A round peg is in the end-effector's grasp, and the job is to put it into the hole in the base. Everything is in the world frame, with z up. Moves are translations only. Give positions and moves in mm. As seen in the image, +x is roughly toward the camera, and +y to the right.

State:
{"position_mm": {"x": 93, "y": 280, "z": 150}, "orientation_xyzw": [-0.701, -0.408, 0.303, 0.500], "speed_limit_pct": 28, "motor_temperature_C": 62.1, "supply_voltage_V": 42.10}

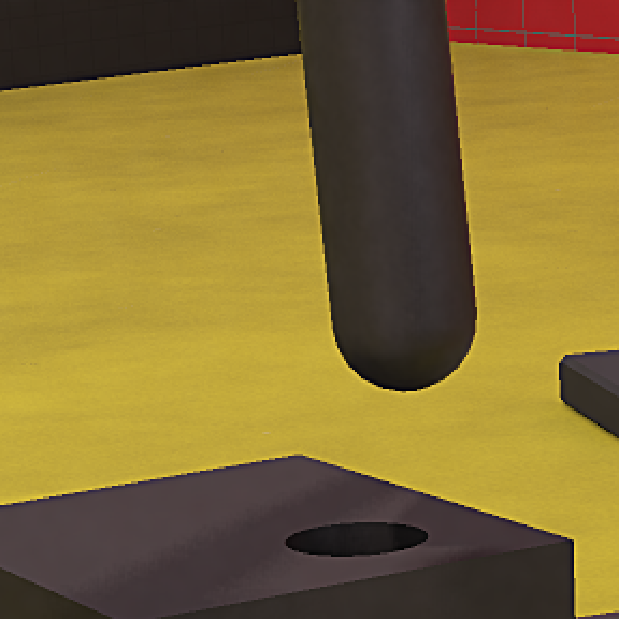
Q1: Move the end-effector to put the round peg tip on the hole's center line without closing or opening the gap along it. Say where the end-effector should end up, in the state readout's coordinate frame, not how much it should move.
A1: {"x": 86, "y": 276, "z": 150}
